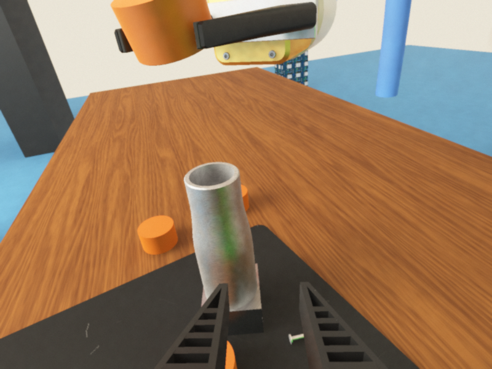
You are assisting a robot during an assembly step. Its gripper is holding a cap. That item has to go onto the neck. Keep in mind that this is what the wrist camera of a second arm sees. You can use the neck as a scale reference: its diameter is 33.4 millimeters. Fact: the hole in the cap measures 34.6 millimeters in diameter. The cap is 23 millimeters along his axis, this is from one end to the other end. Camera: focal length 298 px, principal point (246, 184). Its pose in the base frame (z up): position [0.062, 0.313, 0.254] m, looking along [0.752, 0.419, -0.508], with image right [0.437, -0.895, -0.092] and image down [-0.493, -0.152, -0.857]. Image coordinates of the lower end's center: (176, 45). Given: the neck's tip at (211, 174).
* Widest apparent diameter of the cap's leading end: 82 px
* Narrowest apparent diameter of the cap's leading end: 28 px
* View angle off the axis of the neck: 62 degrees
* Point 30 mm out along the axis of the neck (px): (203, 126)
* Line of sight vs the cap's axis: 72 degrees
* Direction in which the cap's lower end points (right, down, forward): [0.23, 0.67, 0.71]
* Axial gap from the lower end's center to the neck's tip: 72 mm
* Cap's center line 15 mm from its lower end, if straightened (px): (169, 6)
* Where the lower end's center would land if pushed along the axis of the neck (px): (203, 182)
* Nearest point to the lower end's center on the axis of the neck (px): (189, 42)
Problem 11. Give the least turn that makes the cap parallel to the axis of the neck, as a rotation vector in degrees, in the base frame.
[1, 17, 0]
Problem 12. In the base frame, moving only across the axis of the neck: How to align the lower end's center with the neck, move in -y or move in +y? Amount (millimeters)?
0 mm
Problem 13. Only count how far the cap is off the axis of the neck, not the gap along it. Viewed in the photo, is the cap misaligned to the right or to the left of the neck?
Left
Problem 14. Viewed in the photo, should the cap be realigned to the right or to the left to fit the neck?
Right
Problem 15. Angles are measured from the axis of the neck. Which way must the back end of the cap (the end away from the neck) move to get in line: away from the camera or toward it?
Away from the camera
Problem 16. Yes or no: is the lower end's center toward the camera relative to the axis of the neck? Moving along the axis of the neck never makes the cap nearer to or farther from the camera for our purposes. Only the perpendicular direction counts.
Yes
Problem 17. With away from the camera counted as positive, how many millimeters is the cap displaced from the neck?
-8 mm
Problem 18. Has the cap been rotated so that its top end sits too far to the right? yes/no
no
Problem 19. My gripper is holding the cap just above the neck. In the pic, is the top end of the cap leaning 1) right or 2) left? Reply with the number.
2
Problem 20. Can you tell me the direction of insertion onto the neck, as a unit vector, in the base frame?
[0.00, 0.00, -1.00]
